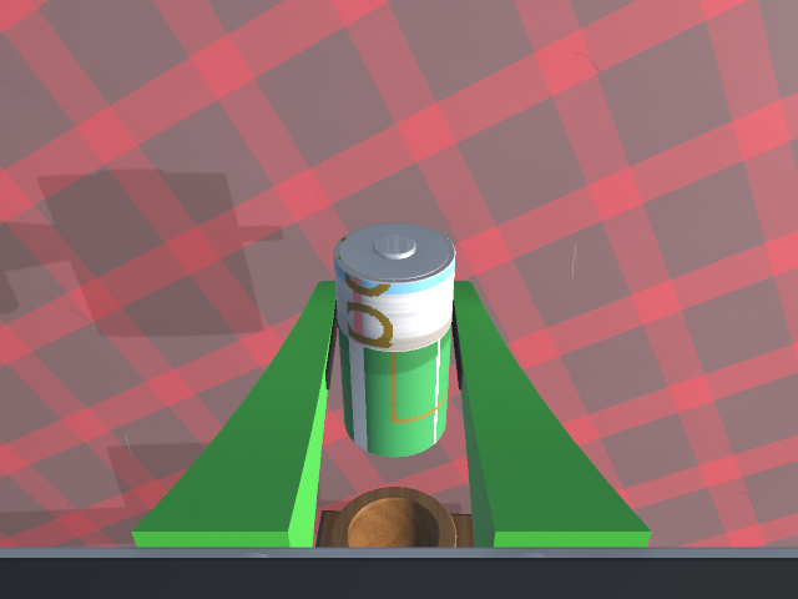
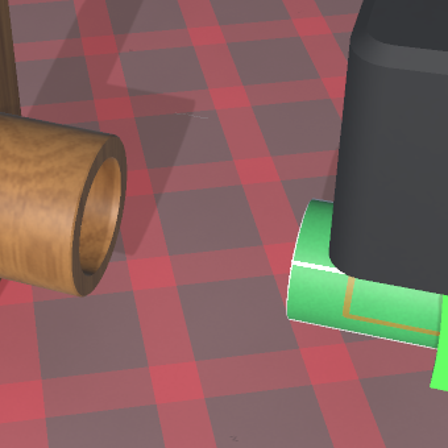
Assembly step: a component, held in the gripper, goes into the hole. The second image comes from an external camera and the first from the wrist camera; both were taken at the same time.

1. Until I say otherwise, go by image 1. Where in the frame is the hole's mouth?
(393, 533)

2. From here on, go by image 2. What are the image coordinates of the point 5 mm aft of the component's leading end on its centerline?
(323, 263)

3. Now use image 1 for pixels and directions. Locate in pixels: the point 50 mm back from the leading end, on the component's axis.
(394, 249)

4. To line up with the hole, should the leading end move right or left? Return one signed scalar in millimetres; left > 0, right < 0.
1.1

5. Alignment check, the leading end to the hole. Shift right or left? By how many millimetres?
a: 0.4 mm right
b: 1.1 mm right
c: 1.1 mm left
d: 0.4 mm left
c

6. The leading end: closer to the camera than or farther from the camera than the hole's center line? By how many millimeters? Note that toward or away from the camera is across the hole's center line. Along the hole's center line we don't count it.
Closer, 1.7 mm

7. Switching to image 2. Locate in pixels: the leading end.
(299, 259)

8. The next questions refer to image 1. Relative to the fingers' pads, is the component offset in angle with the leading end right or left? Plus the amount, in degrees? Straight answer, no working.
0.0 degrees

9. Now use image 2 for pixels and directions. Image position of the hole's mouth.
(101, 217)

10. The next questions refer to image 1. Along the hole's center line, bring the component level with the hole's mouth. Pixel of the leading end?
(397, 538)

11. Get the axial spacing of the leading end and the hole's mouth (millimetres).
45.2 mm

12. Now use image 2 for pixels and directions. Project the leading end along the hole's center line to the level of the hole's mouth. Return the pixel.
(98, 215)

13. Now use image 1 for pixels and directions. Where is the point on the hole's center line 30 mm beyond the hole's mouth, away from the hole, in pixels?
(391, 458)

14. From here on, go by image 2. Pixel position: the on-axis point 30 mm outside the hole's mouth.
(231, 245)

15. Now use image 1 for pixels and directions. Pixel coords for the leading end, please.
(395, 419)

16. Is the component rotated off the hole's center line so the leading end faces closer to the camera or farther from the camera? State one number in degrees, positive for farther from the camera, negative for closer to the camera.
3.5

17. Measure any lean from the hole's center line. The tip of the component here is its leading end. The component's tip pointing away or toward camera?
away

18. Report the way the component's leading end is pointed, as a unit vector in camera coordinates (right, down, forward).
[0.00, 0.83, 0.56]

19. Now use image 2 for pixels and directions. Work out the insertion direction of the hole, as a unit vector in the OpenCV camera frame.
[-0.95, -0.23, 0.22]

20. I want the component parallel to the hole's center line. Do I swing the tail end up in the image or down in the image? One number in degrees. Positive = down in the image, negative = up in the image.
1.8

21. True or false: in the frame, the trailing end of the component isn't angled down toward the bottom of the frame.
True

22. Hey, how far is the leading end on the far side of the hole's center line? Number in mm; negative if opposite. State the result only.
-2.0

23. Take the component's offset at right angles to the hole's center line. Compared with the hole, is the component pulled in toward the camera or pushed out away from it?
Pulled in

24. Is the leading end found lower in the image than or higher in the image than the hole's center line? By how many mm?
Higher, 0.3 mm
